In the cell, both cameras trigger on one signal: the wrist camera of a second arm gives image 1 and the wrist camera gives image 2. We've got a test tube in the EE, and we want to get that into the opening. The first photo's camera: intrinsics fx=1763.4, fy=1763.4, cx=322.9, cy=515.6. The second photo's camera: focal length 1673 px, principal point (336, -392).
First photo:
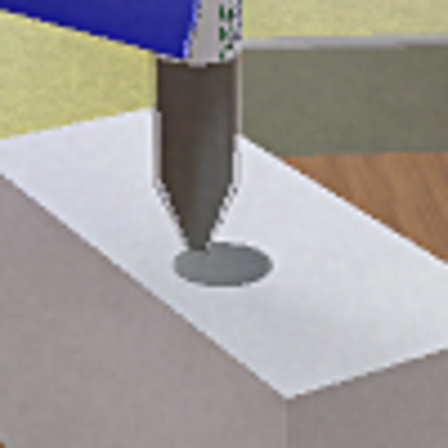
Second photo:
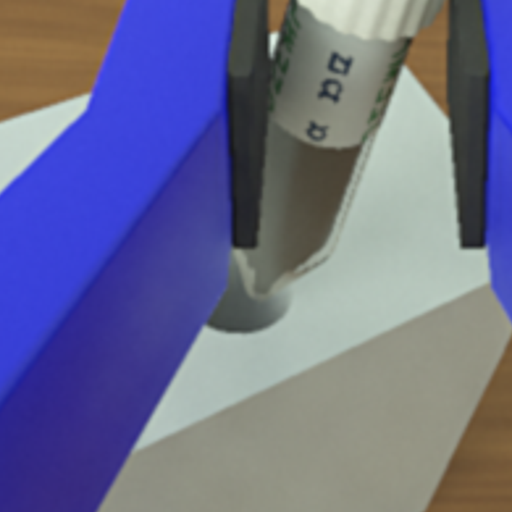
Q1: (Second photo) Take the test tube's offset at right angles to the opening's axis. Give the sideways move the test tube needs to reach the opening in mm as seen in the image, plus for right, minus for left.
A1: -3.4 mm
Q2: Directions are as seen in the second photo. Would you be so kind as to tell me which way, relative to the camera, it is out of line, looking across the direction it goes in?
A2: Toward the camera
